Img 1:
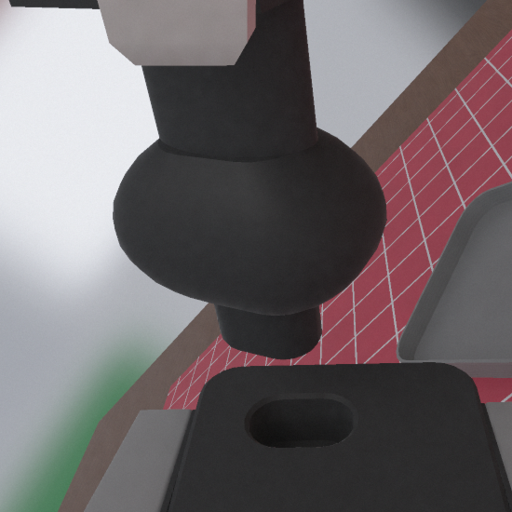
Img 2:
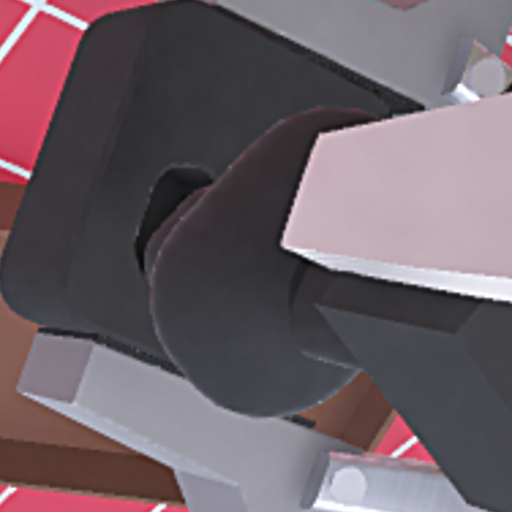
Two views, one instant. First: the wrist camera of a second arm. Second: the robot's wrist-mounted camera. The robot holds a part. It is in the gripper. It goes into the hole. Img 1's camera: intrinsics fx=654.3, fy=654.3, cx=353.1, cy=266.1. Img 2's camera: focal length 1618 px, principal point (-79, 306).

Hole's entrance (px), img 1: (301, 418)
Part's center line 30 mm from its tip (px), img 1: (230, 103)

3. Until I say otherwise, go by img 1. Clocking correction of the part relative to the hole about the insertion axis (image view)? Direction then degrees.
CCW 24 deg

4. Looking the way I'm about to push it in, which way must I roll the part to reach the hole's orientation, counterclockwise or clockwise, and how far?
Counterclockwise, 24°.

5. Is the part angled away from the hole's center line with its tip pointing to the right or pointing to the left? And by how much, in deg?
Right, 4°

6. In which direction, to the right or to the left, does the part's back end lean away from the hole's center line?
Left
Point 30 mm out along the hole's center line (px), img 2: (354, 230)
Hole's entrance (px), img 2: (180, 225)
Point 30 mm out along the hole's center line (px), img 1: (286, 208)

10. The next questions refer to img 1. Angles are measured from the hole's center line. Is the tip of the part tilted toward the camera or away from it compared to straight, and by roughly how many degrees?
Away from the camera, 2°

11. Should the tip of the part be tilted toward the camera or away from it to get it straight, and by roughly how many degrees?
Toward the camera, 2°
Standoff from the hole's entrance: 10.6 mm
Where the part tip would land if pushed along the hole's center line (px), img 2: (139, 240)
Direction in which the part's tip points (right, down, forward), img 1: [0.07, 0.83, 0.55]

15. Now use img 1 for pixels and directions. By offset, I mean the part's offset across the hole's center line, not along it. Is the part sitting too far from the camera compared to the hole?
Yes

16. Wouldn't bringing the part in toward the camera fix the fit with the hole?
Yes
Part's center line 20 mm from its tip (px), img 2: (316, 265)
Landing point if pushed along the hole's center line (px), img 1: (277, 397)
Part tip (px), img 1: (271, 334)
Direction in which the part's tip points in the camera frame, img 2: [-0.40, -0.13, 0.90]

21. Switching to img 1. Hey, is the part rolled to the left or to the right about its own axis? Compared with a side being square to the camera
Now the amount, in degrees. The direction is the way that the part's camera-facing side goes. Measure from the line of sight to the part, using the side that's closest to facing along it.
Left, 35°
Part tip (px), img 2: (192, 243)
